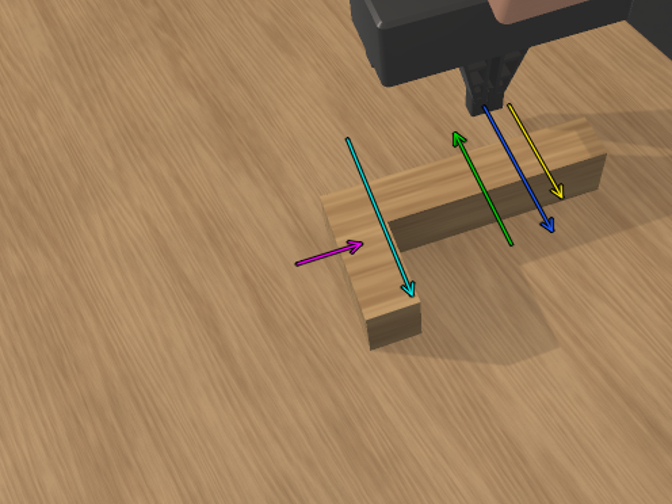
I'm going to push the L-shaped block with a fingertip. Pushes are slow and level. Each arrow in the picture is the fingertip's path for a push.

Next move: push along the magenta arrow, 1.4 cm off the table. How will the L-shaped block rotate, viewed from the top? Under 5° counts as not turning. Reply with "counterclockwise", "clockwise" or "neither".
neither

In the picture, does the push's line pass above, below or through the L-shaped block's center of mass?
Through it

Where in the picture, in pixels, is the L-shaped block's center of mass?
(444, 214)

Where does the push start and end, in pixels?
From (297, 264) to (360, 244)
